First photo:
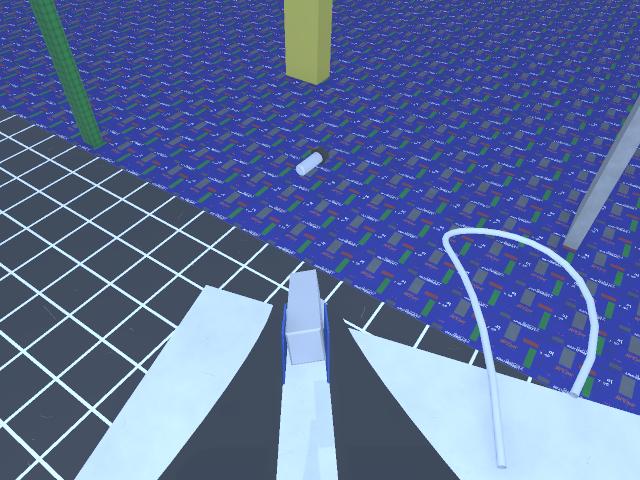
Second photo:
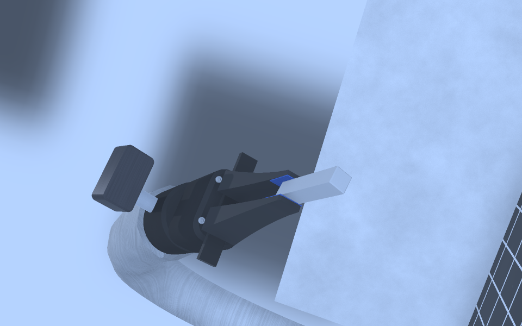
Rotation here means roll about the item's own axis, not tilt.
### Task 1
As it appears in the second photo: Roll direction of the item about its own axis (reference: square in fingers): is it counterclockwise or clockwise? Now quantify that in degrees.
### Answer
Clockwise, 9 degrees
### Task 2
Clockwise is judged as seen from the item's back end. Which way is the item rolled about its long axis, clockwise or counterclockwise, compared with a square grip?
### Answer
Counterclockwise
